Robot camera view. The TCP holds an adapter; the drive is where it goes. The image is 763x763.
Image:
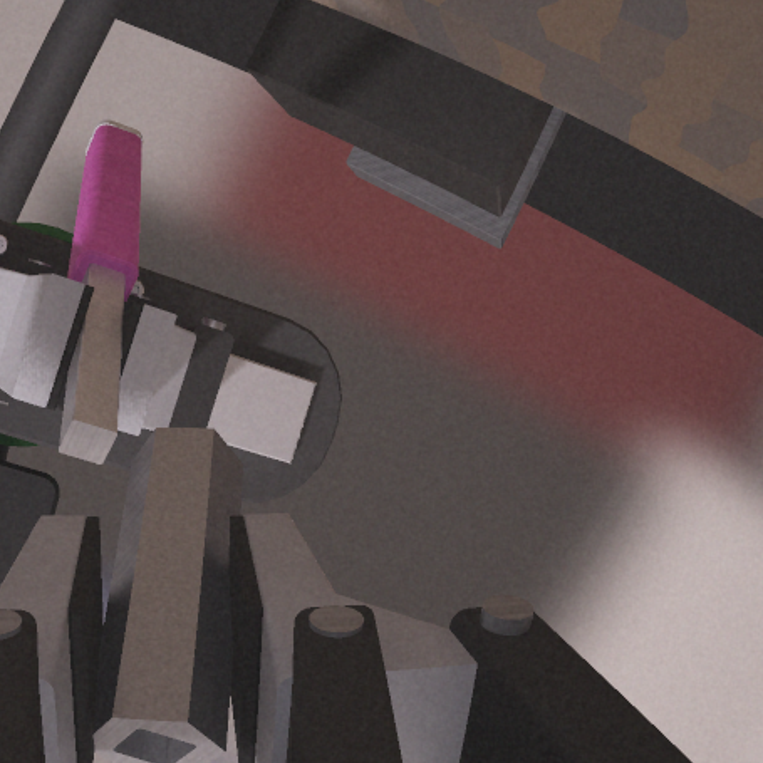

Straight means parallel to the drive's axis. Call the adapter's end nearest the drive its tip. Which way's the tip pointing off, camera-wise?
Toward the camera.

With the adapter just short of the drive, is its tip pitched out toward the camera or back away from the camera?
Out toward the camera

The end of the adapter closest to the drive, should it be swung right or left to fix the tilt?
It should be swung left.

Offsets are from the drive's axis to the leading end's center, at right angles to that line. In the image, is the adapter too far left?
No

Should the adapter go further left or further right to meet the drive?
left

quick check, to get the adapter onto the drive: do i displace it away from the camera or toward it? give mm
toward the camera, 1.2 mm

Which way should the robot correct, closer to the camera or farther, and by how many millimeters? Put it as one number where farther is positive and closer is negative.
-1.2 mm

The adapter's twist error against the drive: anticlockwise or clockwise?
The twist error is clockwise.

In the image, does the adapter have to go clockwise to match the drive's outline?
No.

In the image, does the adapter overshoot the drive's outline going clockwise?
Yes.
